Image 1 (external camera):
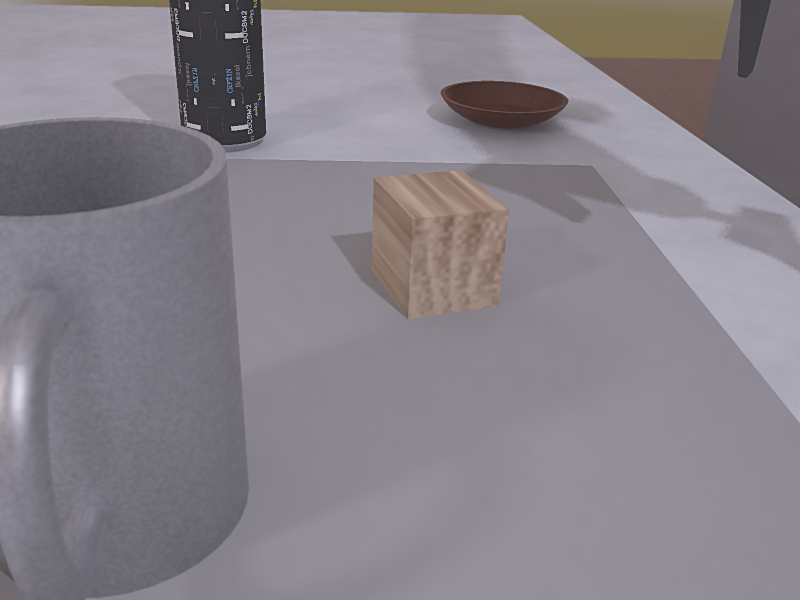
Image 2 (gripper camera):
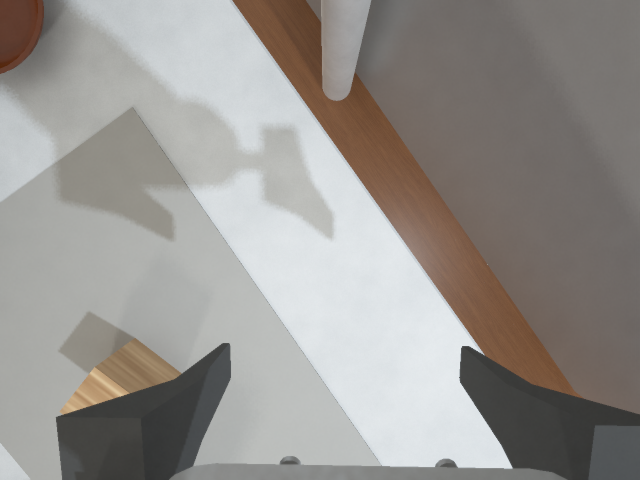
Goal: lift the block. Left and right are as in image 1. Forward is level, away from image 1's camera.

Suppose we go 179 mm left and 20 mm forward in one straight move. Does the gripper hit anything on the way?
No
